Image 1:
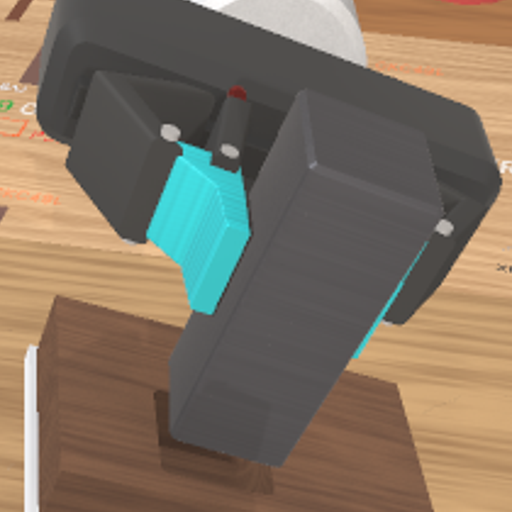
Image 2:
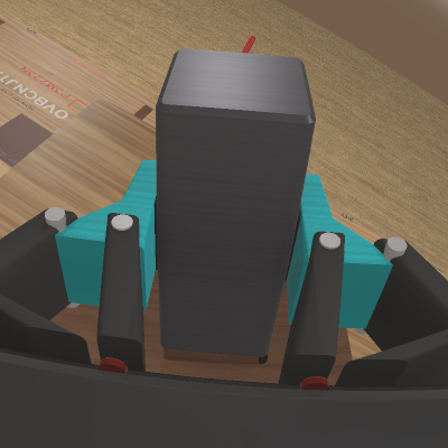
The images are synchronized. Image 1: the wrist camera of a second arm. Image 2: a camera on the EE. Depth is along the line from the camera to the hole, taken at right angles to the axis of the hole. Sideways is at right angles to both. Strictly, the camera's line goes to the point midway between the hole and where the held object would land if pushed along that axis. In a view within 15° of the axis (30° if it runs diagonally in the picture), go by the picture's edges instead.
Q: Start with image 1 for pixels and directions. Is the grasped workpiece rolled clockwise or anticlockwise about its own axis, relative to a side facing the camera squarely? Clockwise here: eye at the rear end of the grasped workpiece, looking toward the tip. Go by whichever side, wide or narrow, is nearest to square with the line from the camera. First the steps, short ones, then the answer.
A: Across its tip, its midline runs from x=171, y=399 to x=273, y=429
Square to the camera, that would run from x=175, y=387 to x=271, y=442
So it's rolled about 21° anticlockwise
Final answer: anticlockwise
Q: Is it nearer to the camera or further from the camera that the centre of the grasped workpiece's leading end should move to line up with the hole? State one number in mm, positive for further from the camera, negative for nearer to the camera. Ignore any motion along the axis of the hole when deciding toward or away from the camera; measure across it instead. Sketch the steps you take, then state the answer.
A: Image 1: tip at x=223, y=414, hole at x=213, y=442
Image 2: tip at x=217, y=313, hole at x=216, y=321
Let g be the gap along the axis, d the offset away from image 1's camera, and s the offset to the right in image 1
s ≈ -1.1 mm
In image 1 it looks 7.6 mm out along the axis: 0.8 g + 0.6 d = 7.6
In image 2 it looks 2.3 mm out along the axis: 0.59 g - 0.76 d + 0.28 s = 2.3
Solving: g = 7.6 mm, d = 2.5 mm
Final answer: -2.5
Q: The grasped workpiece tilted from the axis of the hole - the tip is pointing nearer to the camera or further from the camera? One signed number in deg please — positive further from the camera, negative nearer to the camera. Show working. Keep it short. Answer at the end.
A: If it were straight, the grasped workpiece would be seen about 55° from end-on
It's seen about 53° from end-on
Its rear end leans 55 - 53 = 2° nearer to the camera, so its tip points further from the camera
Final answer: 2
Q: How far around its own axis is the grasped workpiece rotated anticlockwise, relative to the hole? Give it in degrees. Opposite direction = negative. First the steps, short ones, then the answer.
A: Across its tip, its midline runs from x=171, y=399 to x=273, y=429
Matched to the hole, that would run from x=171, y=402 to x=273, y=426
So it's rolled about 3° clockwise
Final answer: -3
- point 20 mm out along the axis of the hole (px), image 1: x=243, y=386
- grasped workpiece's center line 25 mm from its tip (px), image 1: x=263, y=343
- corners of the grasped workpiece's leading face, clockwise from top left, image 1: x=171, y=362, x=270, y=392, x=277, y=468, x=172, y=439
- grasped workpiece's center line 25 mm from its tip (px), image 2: x=222, y=258
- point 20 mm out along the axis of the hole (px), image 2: x=220, y=282
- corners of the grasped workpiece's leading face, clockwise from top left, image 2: x=175, y=275, x=264, y=283, x=264, y=356, x=163, y=347
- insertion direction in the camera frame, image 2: [-0.05, 0.82, 0.57]
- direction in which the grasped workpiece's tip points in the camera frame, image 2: [-0.04, 0.84, 0.54]
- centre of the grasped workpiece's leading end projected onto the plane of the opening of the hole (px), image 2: x=215, y=327
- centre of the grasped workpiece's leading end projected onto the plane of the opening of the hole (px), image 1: x=212, y=435
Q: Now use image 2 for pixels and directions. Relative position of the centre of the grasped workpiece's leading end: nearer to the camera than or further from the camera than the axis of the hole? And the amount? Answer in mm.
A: 2.8 mm nearer
